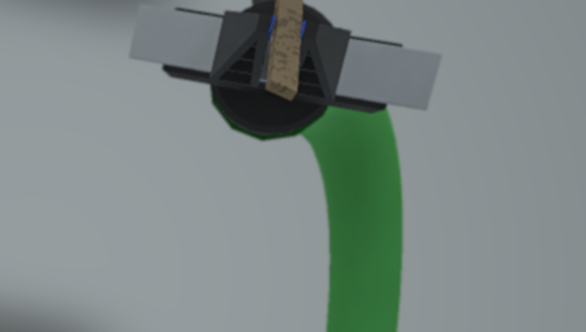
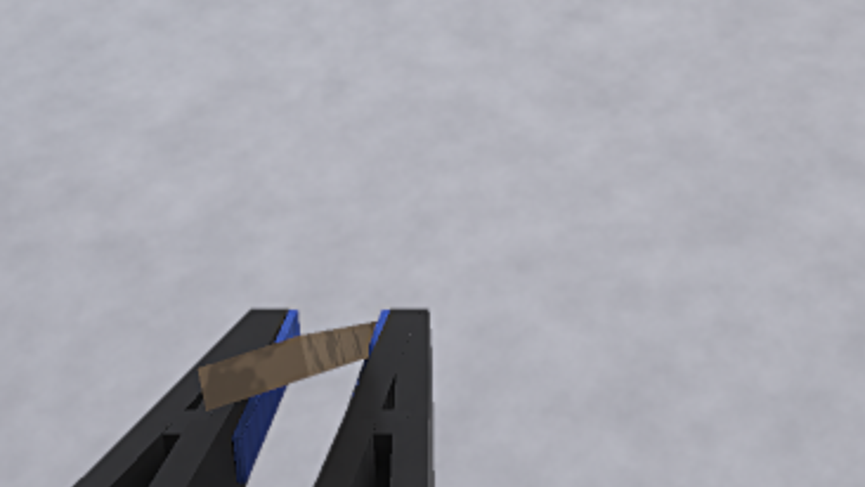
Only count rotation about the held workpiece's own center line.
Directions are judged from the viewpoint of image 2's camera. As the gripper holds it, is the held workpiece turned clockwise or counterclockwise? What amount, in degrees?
counterclockwise, 18°
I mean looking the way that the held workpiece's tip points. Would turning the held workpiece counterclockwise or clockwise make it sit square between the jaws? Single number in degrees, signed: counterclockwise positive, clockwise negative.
-18
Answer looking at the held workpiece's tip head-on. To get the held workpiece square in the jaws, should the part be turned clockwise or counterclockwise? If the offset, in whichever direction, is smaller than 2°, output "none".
counterclockwise
